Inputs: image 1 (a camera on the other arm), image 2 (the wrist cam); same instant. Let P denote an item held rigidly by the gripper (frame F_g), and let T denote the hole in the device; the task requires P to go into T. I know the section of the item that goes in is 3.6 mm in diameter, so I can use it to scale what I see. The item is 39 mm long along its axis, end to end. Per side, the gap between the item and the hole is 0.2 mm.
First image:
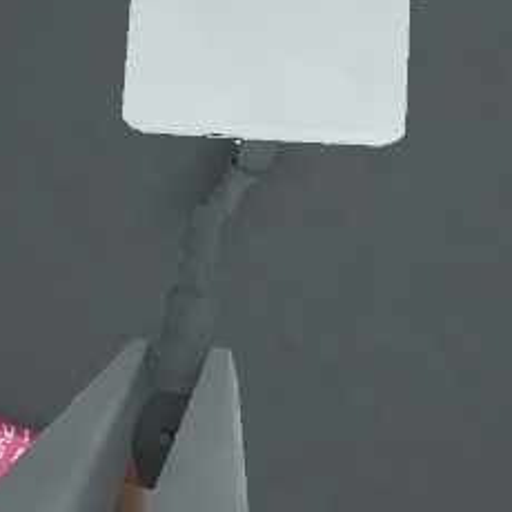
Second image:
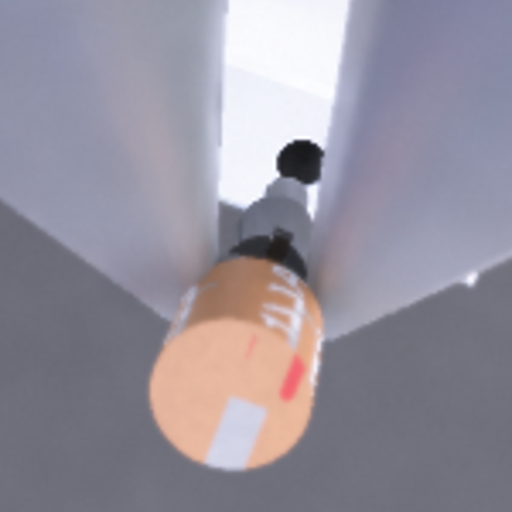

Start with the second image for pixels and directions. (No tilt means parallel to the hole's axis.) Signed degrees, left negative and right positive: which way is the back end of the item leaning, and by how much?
-3.6°
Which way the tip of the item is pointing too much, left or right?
It points too much to the right.
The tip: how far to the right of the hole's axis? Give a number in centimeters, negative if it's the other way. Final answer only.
-0.1
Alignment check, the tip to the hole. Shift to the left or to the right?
right
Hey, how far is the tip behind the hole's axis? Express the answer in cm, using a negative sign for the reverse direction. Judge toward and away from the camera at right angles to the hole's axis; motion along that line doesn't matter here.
0.0
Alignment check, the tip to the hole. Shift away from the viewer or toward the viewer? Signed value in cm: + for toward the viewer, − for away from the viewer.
0.0
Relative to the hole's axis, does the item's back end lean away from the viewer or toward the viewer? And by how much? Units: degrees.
9.5° toward
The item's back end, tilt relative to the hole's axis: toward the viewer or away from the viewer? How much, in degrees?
9.5° toward
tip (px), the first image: (206, 207)
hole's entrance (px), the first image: (222, 135)
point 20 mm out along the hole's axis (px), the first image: (212, 330)
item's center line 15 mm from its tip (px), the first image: (181, 352)
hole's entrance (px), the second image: (302, 163)
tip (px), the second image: (286, 198)
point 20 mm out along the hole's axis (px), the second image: (299, 280)
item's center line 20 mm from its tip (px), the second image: (262, 281)
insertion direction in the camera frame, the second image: [0.00, -0.47, 0.88]
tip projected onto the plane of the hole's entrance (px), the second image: (287, 159)
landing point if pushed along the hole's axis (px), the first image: (210, 134)
